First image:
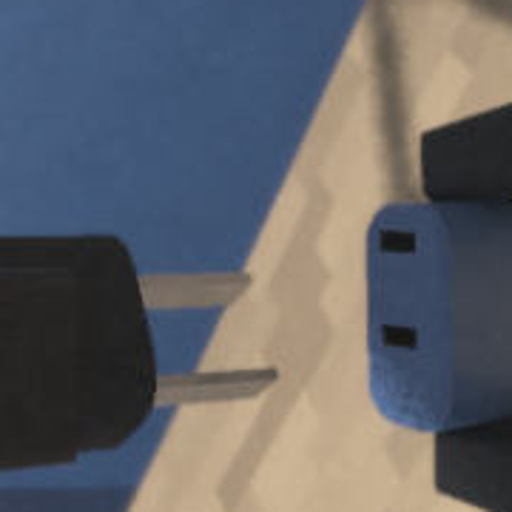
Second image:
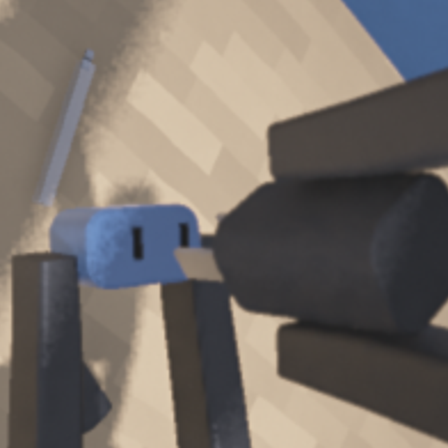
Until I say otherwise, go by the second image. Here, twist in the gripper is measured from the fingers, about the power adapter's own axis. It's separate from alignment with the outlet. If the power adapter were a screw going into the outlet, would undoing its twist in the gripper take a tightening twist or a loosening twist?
It would take a tightening twist of 30 degrees.
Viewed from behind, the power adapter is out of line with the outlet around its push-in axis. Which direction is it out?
Counterclockwise
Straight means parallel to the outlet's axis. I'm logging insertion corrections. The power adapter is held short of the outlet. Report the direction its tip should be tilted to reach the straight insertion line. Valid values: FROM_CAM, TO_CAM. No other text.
FROM_CAM
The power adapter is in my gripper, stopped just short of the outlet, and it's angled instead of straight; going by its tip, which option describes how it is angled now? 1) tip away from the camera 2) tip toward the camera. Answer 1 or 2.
2
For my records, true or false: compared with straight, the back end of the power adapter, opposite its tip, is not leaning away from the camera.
False
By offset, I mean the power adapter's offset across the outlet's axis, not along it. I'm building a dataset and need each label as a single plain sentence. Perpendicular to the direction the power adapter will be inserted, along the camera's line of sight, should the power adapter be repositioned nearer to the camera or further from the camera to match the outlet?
It should be repositioned further from the camera.
